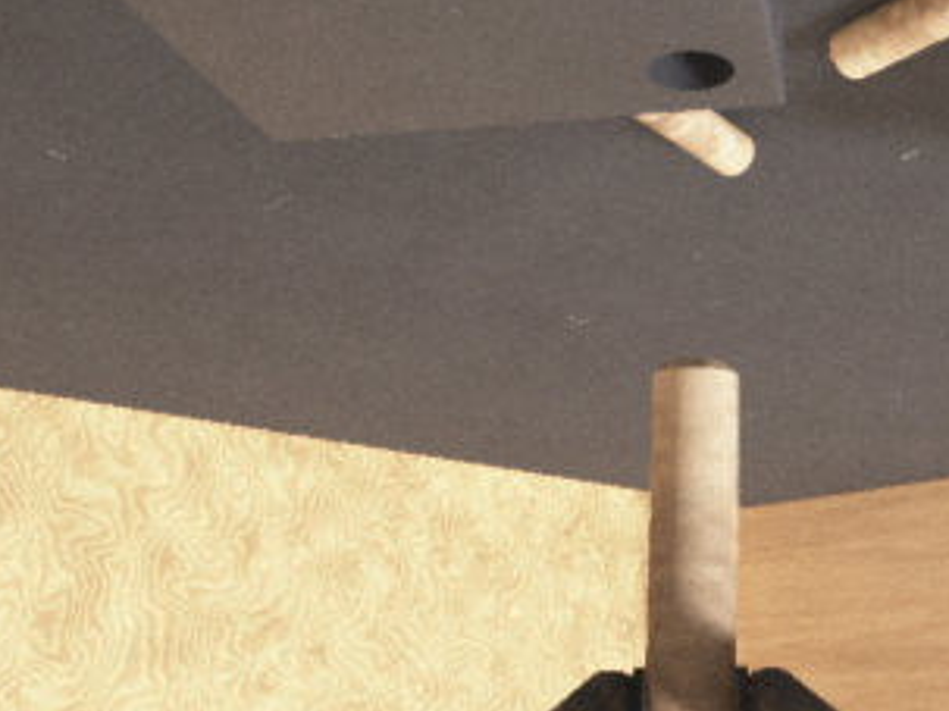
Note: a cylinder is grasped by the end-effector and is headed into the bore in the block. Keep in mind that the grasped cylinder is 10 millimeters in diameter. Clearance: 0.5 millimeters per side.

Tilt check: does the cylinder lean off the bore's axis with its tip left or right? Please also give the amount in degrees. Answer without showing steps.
Right, 2 degrees

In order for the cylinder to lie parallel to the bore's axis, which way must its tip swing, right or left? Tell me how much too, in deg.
Left, 2 degrees

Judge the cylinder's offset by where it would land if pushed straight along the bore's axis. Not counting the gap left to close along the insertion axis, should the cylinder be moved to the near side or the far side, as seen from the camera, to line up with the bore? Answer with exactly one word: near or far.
near

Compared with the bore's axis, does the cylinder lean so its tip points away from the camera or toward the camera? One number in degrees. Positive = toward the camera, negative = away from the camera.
2
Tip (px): (695, 364)
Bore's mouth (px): (690, 71)
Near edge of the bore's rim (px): (690, 50)
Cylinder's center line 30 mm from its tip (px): (691, 628)
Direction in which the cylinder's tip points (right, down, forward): [0.01, -0.95, 0.31]
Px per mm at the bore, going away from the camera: 3.6
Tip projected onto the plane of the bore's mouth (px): (691, 87)
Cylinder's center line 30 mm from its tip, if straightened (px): (699, 628)
